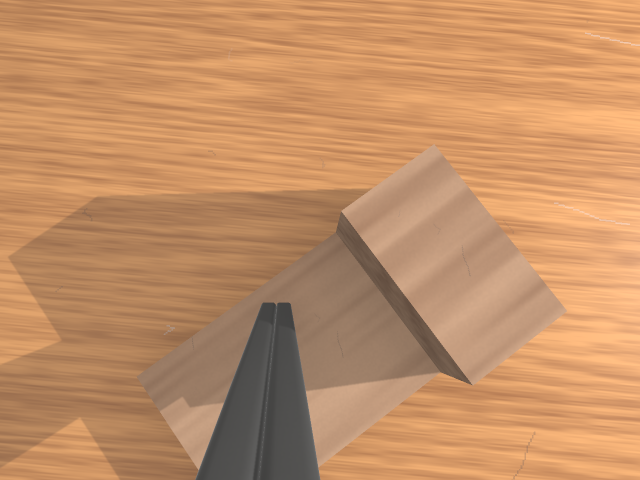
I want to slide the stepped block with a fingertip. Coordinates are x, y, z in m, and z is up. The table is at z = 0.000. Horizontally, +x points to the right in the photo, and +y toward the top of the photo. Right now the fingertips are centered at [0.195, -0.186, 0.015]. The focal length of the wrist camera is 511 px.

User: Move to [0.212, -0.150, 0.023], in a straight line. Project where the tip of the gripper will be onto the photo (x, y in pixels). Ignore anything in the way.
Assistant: [340, 179]

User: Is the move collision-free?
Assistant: No

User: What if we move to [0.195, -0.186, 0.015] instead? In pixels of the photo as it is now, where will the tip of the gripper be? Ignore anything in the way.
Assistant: [276, 315]

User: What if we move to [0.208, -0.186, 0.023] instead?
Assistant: [326, 315]
